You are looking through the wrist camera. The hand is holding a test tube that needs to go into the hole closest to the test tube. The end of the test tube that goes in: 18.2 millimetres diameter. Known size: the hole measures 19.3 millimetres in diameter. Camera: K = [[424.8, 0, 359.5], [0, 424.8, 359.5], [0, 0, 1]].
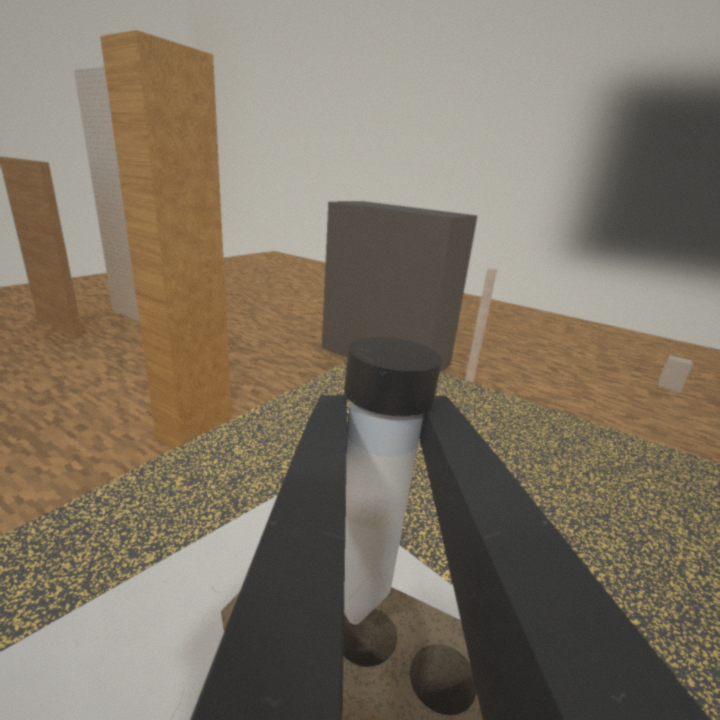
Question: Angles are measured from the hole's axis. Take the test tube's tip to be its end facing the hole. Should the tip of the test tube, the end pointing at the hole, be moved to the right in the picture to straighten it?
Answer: Yes

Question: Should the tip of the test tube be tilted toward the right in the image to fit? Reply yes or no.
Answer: yes

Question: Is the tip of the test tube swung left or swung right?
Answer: It's swung left.

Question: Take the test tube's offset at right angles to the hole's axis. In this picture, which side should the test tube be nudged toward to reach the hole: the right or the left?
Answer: It should be nudged toward the right.

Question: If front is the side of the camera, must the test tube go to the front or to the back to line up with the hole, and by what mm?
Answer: To the back, 1 mm.

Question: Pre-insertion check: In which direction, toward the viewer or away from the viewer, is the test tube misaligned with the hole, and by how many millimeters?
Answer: Toward the viewer, 1 mm

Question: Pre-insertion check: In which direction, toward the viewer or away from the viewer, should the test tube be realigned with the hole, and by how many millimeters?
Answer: Away from the viewer, 1 mm
